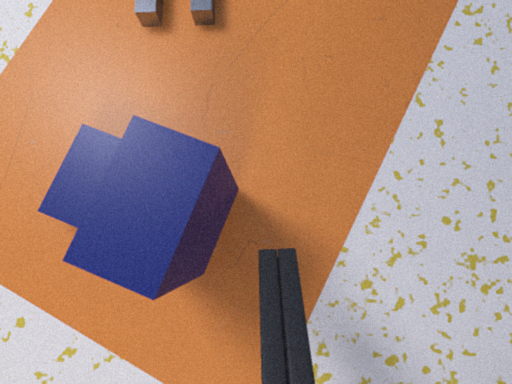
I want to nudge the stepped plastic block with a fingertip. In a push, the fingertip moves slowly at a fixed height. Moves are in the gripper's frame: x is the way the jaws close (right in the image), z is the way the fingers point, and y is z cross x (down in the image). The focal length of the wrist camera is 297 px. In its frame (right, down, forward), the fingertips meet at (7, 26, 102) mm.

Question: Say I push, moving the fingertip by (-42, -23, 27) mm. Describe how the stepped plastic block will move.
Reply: It slides, and turns counterclockwise by about 25° (seen from above).
